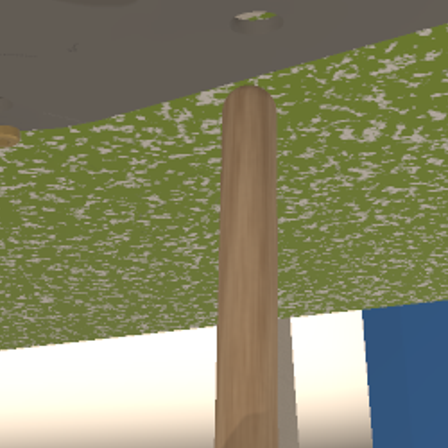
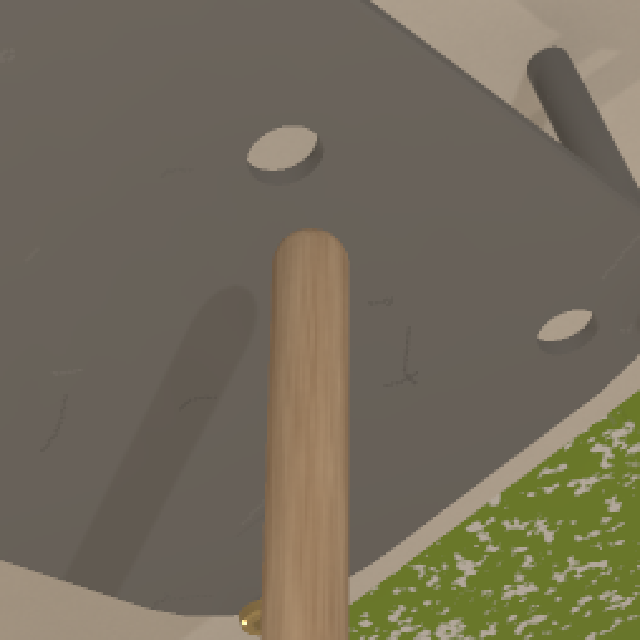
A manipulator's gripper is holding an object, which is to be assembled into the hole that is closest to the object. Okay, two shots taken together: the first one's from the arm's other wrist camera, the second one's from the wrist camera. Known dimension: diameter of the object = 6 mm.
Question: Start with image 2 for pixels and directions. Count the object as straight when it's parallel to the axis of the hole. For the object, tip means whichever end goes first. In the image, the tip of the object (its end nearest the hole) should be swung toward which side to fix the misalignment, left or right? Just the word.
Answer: left
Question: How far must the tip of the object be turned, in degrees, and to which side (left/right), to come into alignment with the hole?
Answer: 16 degrees, left
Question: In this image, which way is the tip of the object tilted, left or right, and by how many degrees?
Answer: Right, 16 degrees
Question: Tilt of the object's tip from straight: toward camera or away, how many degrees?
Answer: Toward, 3°
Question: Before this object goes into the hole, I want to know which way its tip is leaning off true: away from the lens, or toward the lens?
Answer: Toward the lens
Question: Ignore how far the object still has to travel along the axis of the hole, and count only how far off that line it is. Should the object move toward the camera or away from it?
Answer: toward
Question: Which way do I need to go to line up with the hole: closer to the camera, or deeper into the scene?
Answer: Closer to the camera.
